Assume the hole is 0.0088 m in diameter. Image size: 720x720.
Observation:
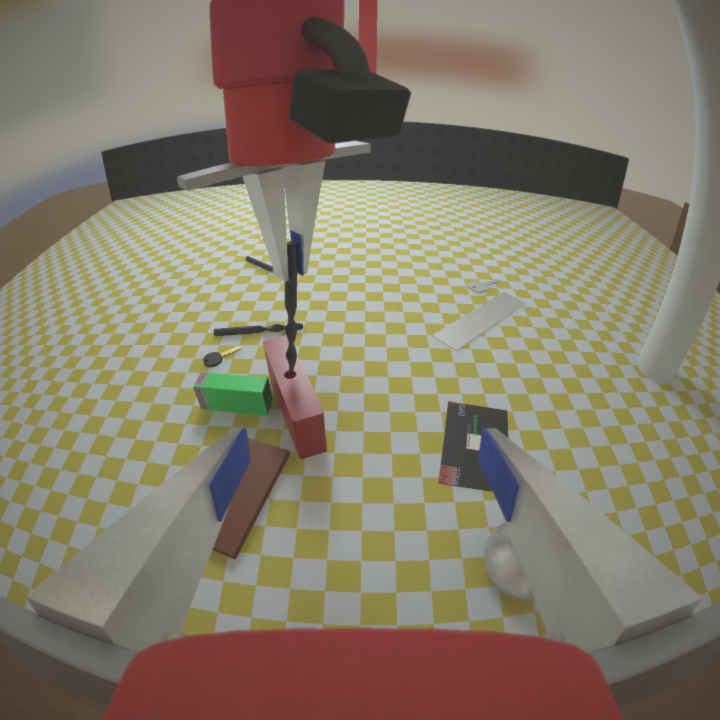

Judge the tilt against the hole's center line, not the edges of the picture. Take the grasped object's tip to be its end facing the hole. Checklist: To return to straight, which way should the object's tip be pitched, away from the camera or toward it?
The tip should be pitched 3° away from the camera.
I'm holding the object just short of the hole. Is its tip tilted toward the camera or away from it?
Toward the camera.
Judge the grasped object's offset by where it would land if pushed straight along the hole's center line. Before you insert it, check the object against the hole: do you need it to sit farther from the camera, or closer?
Farther
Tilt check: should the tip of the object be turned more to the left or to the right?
right
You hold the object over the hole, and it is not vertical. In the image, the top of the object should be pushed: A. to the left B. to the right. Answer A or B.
A
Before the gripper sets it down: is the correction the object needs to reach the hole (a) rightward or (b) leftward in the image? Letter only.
b
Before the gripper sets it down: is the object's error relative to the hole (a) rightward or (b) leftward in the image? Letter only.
a
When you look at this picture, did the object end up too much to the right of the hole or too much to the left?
right
